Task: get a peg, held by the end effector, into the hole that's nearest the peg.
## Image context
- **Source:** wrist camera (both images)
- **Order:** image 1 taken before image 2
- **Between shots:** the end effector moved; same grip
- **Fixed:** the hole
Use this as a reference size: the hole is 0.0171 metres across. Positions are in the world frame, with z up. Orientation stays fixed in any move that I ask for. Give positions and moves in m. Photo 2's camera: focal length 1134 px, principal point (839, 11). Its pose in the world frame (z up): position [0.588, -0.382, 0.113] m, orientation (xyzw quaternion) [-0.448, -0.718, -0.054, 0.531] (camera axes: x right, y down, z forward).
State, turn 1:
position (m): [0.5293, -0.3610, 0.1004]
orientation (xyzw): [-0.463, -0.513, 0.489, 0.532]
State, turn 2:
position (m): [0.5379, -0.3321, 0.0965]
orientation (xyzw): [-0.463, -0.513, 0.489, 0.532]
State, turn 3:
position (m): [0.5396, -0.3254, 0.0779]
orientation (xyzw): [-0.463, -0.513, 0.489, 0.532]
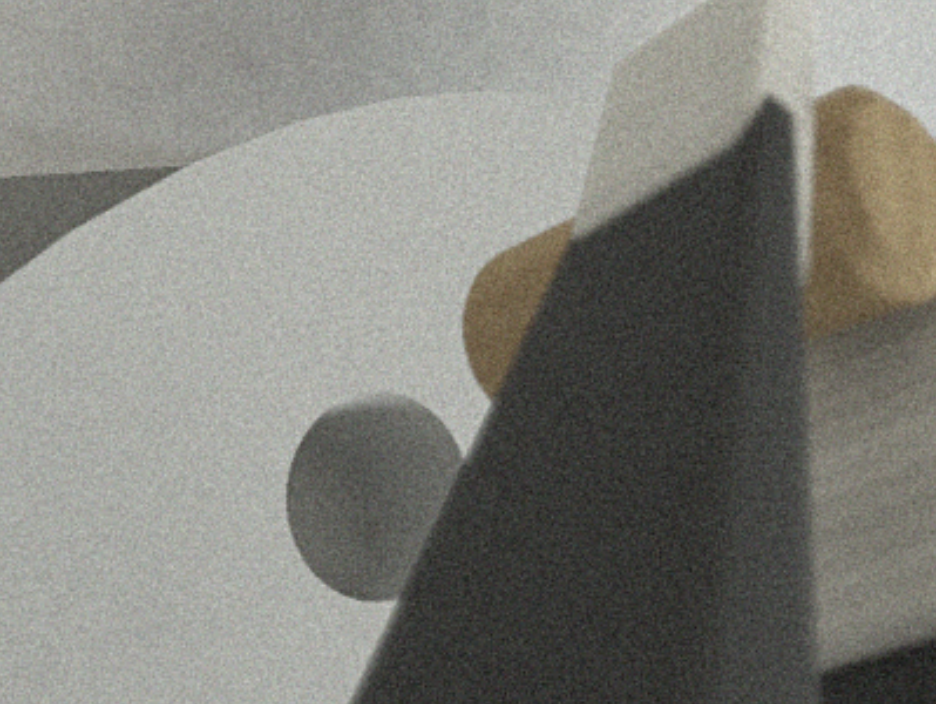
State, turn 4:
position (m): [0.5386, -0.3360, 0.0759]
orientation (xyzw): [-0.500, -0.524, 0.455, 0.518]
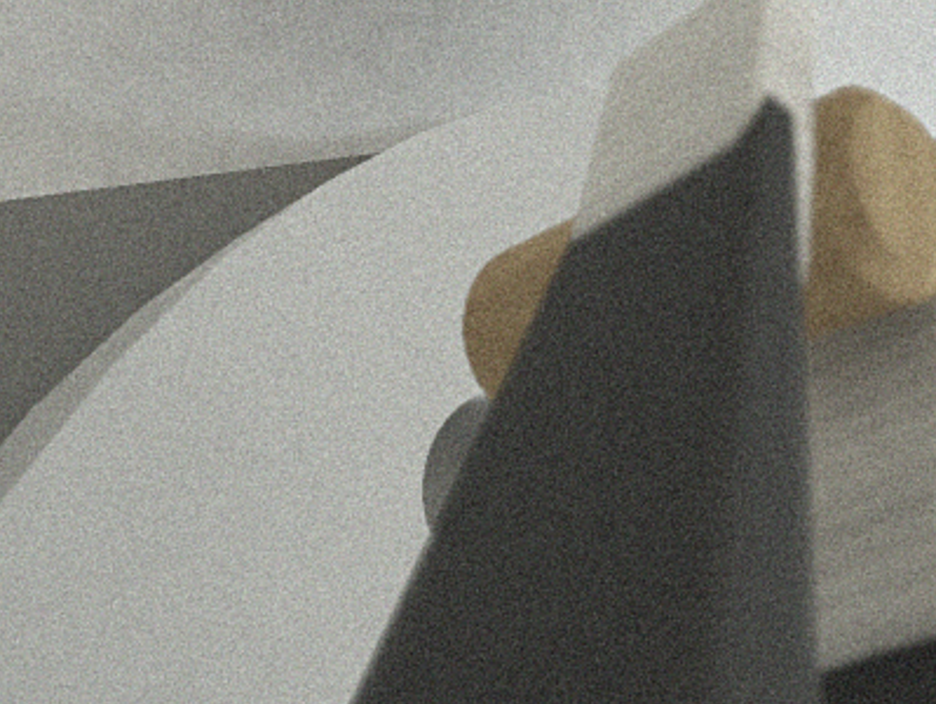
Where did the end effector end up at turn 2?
[0.5379, -0.3321, 0.0965]

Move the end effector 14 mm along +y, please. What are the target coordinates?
[0.5386, -0.3220, 0.0759]

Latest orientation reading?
[-0.500, -0.524, 0.455, 0.518]
